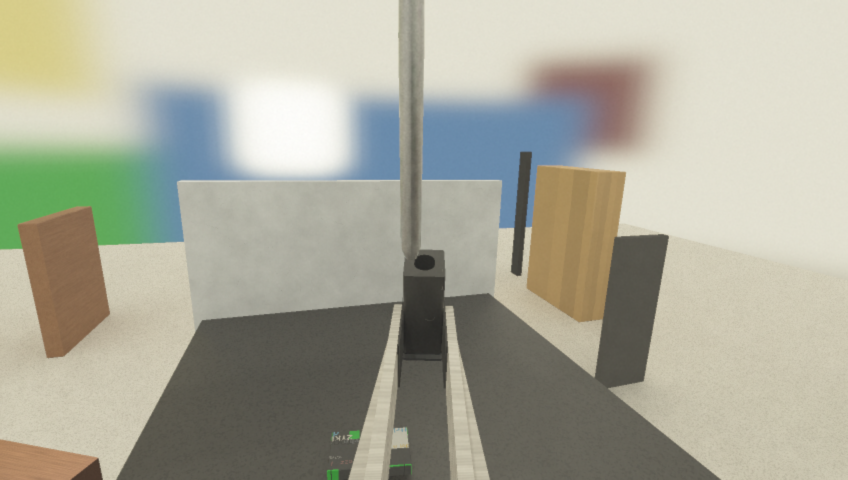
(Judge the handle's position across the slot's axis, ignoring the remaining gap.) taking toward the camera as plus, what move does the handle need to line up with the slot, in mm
-16.1 mm
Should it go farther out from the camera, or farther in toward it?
Farther out from the camera, 16.1 mm.
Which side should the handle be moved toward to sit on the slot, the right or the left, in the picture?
right
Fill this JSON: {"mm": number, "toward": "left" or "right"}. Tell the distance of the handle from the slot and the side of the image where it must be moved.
{"mm": 4.5, "toward": "right"}
